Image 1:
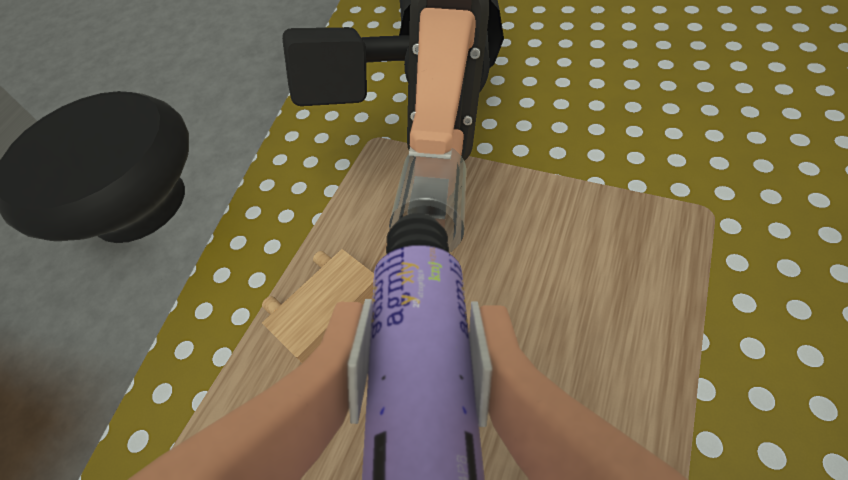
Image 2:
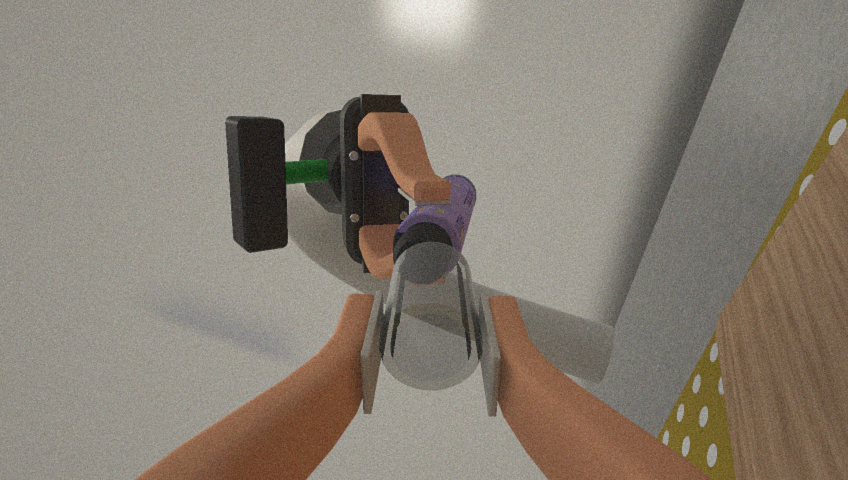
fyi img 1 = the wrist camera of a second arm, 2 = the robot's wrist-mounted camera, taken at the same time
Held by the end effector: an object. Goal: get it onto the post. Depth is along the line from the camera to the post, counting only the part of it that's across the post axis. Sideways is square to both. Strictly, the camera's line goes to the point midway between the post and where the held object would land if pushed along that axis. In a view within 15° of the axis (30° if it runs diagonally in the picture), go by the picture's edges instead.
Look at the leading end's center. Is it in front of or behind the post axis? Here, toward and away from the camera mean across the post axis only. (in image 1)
Behind
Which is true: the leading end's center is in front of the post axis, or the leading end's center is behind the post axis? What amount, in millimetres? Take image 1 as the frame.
Behind, 4.9 mm
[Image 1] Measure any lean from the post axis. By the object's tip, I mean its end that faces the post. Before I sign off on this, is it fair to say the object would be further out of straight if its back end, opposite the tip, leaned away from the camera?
Yes
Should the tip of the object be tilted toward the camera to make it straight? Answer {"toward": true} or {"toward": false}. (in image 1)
{"toward": false}
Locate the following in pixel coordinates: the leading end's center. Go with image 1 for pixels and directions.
(426, 230)
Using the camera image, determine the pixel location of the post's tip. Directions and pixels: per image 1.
(417, 230)
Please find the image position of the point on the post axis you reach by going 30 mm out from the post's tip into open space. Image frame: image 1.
(415, 165)
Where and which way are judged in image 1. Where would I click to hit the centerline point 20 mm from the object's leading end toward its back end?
(431, 193)
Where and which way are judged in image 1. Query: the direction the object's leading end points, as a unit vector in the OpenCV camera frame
[-0.09, 0.62, -0.78]
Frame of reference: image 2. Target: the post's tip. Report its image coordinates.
(418, 261)
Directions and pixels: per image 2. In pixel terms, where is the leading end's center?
(431, 277)
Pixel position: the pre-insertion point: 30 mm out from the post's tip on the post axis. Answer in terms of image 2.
(397, 298)
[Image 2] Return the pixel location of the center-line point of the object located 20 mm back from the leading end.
(431, 313)
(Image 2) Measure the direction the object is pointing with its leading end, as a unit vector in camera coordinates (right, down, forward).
[0.02, -0.37, 0.93]
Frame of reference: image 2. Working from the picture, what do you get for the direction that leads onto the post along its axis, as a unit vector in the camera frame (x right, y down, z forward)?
[0.15, -0.25, 0.96]
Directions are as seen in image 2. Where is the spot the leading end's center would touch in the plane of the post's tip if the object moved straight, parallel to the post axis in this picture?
(433, 272)
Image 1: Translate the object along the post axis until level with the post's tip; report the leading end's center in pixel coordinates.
(426, 241)
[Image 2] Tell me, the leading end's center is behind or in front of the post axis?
Behind
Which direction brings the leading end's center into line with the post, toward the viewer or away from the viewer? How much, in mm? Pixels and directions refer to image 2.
Toward, 0.9 mm
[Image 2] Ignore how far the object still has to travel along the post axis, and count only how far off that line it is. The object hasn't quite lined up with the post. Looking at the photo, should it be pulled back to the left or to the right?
It should be pulled back to the left.
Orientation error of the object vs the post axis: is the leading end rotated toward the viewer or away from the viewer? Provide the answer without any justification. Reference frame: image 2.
Toward
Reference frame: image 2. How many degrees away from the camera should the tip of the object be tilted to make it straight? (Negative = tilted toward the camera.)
3°
